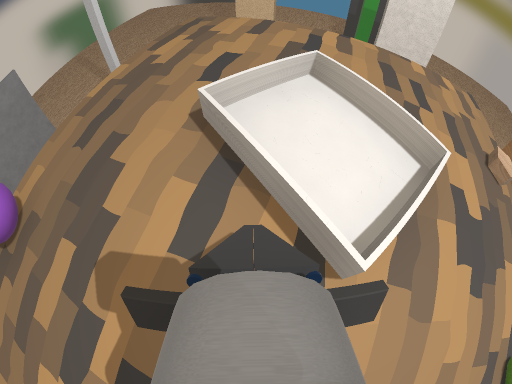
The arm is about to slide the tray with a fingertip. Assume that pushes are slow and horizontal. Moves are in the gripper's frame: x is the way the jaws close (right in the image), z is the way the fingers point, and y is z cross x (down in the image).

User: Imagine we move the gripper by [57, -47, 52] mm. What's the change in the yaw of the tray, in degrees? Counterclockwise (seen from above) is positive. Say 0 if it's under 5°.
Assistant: 0
